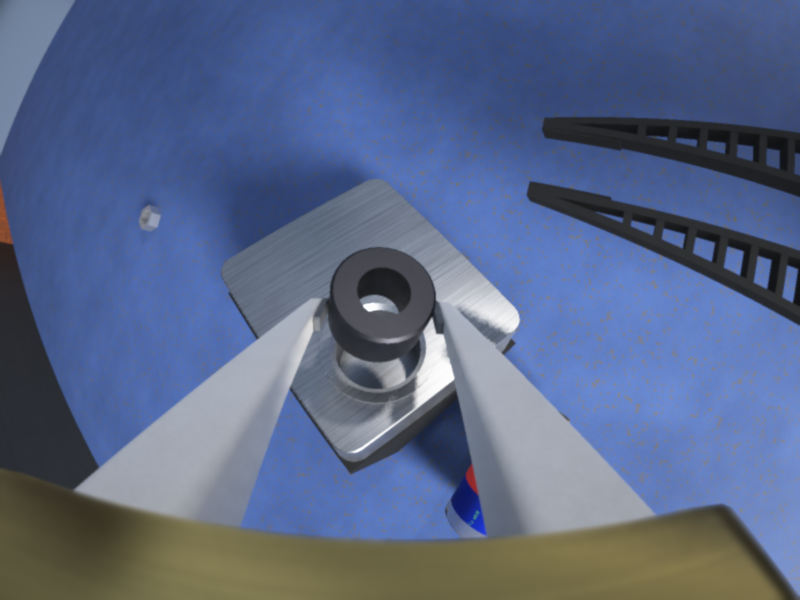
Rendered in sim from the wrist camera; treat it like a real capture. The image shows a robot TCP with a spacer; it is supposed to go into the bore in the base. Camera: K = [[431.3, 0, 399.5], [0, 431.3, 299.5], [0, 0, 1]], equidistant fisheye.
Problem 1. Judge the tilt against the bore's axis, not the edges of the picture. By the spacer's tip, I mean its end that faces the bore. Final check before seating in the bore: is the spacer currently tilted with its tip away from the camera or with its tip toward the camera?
It is tilted with its tip 3° away from the camera.
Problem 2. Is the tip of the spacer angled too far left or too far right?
Too far left
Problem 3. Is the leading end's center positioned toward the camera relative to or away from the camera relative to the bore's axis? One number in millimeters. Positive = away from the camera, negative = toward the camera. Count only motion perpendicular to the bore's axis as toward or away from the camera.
-0.4
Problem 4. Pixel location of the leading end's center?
[375, 316]
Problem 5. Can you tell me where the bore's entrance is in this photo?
[377, 346]
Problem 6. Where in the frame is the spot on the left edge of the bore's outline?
[334, 347]
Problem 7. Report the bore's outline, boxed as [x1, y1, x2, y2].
[334, 307, 421, 387]
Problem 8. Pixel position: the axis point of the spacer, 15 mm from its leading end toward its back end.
[382, 296]
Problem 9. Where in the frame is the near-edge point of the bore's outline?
[379, 387]
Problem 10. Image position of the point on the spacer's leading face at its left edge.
[327, 315]
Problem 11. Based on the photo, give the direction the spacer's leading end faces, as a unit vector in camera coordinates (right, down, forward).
[-0.18, 0.44, 0.88]
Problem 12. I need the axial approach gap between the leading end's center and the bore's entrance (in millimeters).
26.1 mm
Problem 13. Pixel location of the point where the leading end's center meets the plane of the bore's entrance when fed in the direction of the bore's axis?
[377, 346]
